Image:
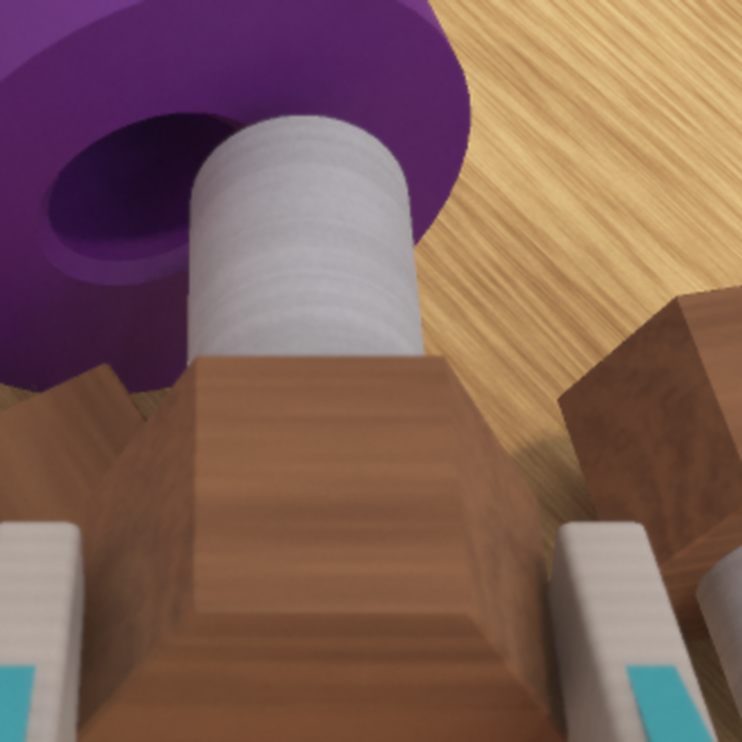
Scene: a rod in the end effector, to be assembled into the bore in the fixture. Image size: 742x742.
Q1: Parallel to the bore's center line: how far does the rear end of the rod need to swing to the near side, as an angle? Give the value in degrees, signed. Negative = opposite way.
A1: -17
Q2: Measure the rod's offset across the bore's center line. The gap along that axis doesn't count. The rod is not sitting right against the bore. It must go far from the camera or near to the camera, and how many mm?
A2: Far from the camera, by 0.8 mm.
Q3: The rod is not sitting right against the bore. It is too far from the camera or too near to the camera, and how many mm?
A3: Too near to the camera, by 0.8 mm.
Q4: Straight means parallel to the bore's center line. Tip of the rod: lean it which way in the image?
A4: Left
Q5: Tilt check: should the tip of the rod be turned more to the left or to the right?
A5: left
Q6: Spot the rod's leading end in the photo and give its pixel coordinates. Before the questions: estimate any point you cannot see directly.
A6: x=298, y=195
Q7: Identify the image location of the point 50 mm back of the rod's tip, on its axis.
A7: x=313, y=540
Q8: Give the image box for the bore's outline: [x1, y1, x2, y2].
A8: [53, 126, 255, 274]
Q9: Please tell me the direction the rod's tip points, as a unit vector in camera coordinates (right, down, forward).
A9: [0.00, -0.79, 0.61]
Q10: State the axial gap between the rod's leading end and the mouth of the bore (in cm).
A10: 0.75 cm
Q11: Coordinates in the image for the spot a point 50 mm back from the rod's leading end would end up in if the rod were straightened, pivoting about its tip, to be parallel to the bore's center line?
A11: x=467, y=579
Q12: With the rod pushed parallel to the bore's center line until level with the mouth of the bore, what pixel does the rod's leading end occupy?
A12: x=276, y=144
